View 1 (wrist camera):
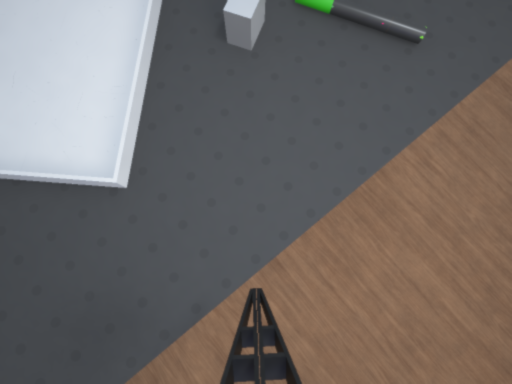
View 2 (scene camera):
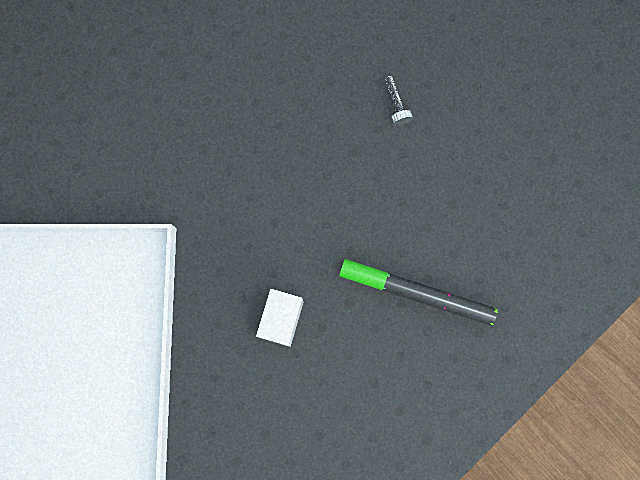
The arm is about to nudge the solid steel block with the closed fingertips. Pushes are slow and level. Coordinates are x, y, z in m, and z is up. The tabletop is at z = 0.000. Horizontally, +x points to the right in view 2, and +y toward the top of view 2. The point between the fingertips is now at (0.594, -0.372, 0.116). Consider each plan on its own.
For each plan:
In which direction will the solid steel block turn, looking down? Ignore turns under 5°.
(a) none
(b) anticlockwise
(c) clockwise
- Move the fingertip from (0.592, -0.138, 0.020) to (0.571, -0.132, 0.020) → c
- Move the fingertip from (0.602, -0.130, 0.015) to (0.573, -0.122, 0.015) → a
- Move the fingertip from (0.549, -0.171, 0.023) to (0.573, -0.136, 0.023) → b
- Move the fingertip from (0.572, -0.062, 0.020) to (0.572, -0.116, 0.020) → c
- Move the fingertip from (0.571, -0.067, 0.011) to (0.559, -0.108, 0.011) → b
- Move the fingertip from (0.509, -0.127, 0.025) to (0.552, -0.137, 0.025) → b
